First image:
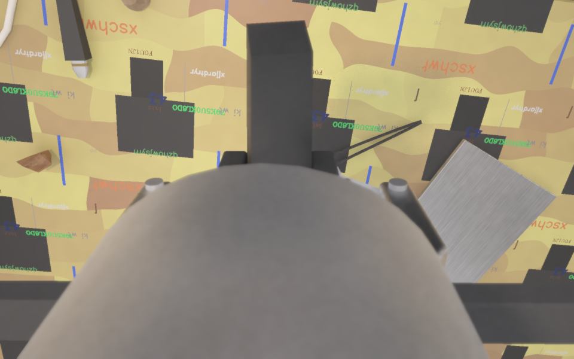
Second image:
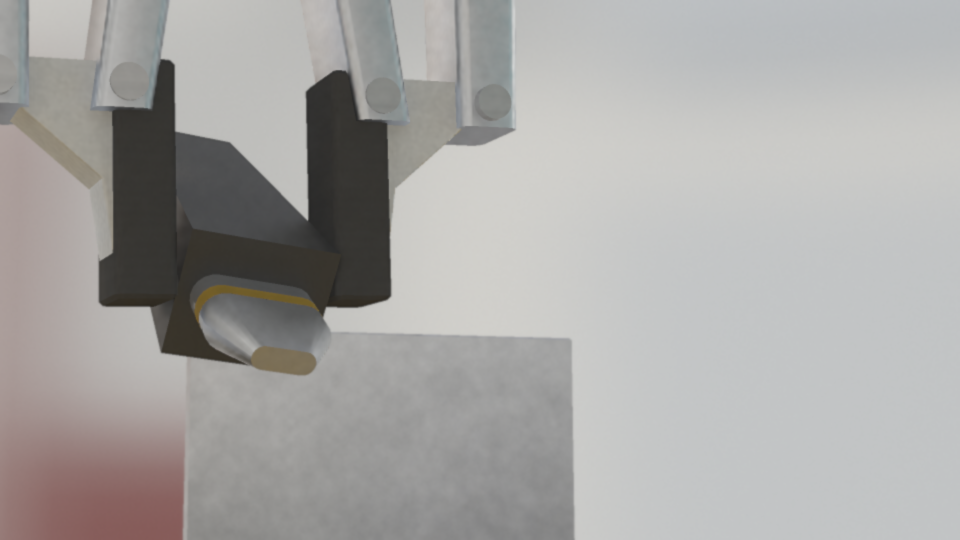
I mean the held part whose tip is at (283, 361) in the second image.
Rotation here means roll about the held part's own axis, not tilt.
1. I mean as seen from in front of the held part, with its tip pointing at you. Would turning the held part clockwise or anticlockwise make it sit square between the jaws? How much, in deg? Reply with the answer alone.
8 deg anticlockwise
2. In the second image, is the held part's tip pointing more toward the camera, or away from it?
Toward
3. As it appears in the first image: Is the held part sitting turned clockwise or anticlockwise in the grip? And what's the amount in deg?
8 deg anticlockwise
